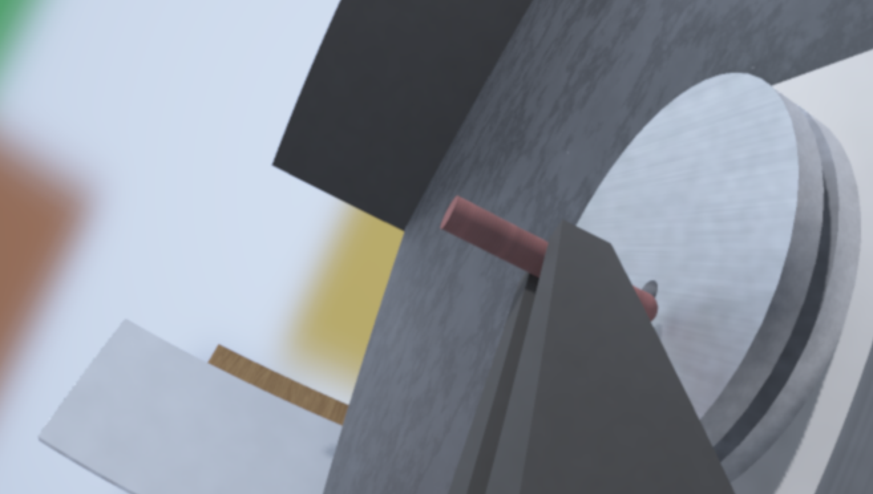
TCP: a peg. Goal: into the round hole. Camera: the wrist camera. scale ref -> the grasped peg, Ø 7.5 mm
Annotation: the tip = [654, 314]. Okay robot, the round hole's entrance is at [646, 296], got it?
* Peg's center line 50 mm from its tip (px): [455, 215]
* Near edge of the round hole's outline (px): [654, 300]
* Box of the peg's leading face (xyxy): [649, 307, 659, 321]
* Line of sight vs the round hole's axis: 63°
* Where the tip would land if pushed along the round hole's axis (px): [662, 318]
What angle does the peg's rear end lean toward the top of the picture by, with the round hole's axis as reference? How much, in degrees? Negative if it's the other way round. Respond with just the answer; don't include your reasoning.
+1
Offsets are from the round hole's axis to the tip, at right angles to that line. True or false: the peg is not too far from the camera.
True
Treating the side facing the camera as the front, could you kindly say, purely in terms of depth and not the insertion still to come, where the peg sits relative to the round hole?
In front of it
